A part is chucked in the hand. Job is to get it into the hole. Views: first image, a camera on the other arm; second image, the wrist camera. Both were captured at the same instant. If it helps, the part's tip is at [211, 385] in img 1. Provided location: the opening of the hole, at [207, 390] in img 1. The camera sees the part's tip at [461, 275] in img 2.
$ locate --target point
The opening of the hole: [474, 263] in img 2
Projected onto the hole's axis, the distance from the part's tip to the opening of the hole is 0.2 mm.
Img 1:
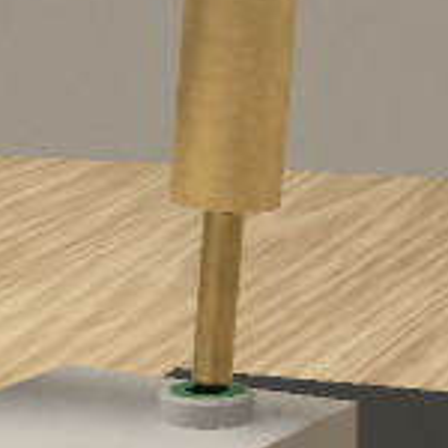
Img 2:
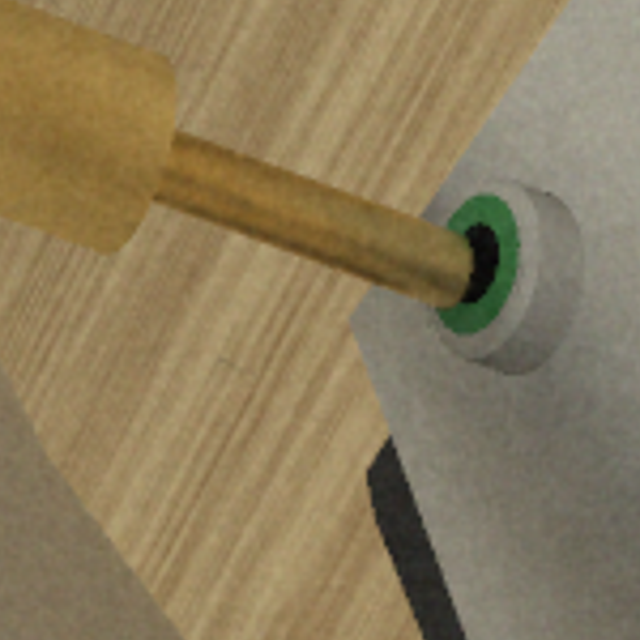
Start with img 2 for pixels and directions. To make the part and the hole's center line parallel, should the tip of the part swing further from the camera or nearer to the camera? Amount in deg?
4° further

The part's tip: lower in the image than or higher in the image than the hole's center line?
lower
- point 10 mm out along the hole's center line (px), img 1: [207, 289]
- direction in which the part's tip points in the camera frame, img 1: [-0.06, 0.95, 0.30]
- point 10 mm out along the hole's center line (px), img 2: [295, 196]
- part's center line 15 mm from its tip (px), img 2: [185, 173]
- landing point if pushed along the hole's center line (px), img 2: [465, 277]
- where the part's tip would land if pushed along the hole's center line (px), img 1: [211, 388]
